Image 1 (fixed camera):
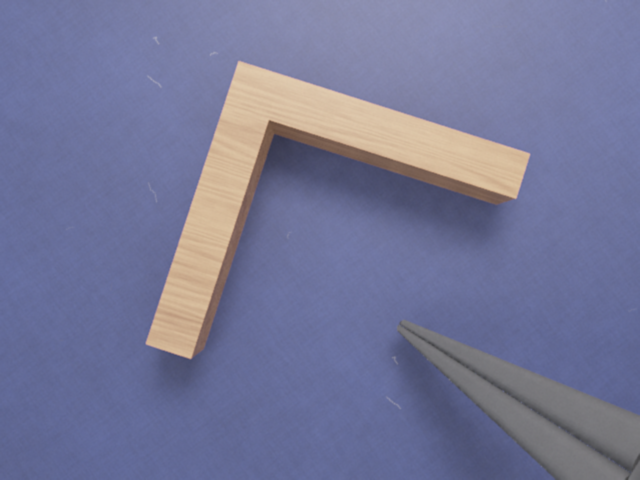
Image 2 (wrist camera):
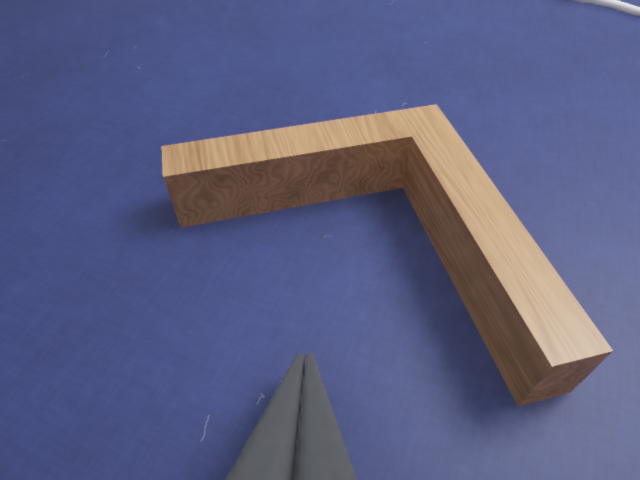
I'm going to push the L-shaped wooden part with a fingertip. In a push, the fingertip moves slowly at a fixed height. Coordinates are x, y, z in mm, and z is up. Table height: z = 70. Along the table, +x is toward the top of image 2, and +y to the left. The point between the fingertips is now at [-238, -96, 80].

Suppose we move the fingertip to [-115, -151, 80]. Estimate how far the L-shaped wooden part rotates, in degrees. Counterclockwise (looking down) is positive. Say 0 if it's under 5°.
0

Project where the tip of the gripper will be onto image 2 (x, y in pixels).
[417, 144]

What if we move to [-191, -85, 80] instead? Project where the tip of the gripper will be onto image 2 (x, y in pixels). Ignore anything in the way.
[279, 262]

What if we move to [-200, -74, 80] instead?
[250, 280]

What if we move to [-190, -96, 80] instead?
[307, 262]

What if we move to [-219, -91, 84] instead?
[291, 318]
